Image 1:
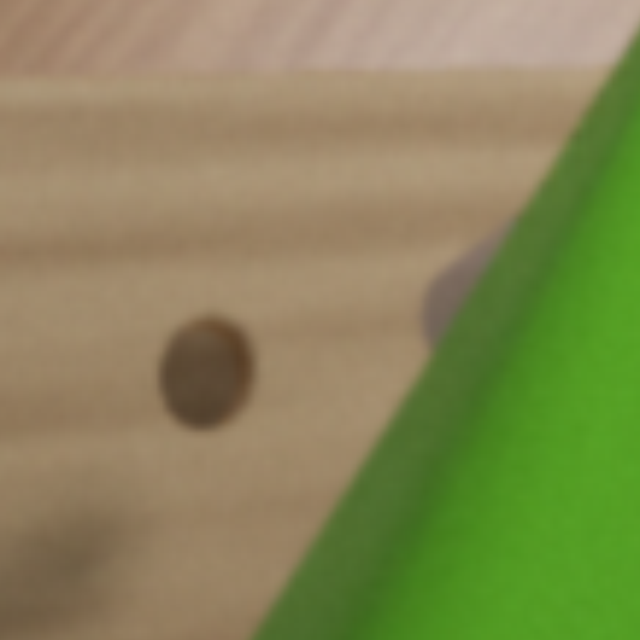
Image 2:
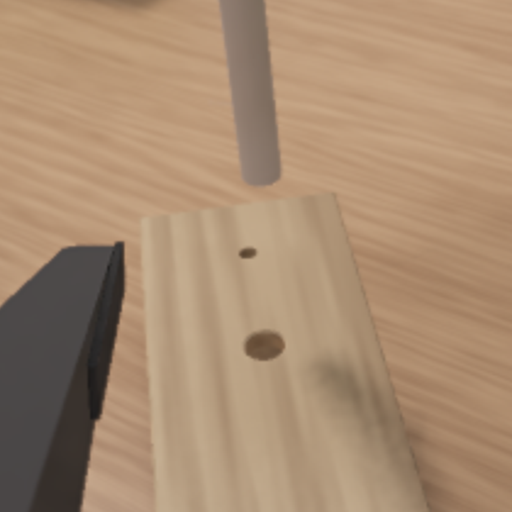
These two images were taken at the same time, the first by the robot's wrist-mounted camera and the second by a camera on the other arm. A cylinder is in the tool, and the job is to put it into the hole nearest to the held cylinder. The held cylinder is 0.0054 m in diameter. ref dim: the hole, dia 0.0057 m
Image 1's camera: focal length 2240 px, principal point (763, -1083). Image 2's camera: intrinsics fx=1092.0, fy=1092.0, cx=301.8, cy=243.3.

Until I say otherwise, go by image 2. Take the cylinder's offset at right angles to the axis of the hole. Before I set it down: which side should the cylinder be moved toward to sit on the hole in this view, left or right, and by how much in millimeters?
Left, 2 millimeters
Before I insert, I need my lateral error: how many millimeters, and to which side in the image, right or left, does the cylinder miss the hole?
2 mm, right
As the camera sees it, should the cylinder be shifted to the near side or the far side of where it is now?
the near side
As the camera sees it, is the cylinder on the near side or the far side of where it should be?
the far side
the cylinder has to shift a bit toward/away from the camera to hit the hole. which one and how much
toward, 6 mm
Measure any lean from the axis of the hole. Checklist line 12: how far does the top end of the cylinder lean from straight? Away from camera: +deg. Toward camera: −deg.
-2.5°
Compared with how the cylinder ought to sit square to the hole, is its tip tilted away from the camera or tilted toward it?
Away from the camera
